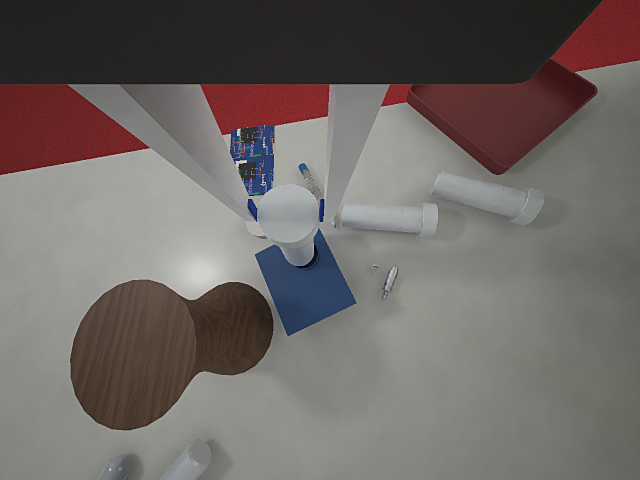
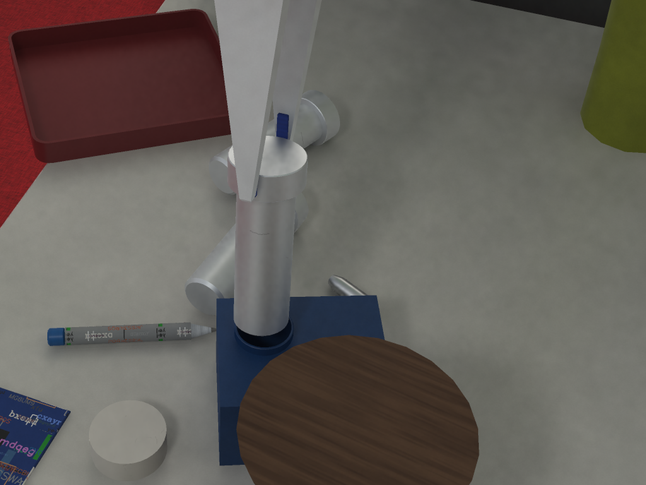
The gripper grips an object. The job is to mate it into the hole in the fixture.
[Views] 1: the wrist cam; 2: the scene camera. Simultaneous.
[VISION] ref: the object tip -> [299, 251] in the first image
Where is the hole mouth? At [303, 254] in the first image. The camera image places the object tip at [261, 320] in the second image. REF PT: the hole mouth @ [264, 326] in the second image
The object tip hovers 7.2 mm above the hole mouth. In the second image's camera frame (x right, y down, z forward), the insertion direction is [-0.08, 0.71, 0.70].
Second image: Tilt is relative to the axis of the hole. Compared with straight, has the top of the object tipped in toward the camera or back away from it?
It has tipped 9 degrees back away from the camera.
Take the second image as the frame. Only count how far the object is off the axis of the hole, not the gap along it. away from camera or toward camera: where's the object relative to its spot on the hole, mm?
toward camera, 2 mm
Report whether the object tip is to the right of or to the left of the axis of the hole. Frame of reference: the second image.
Left
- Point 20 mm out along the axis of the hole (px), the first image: [299, 250]
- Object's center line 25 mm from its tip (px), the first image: [297, 245]
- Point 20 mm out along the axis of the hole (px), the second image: [265, 302]
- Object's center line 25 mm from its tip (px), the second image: [262, 284]
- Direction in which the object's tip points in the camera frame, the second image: [-0.07, 0.82, 0.57]
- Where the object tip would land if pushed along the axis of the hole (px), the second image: [260, 329]
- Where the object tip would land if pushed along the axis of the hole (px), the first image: [300, 253]
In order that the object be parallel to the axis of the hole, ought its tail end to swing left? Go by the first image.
Yes
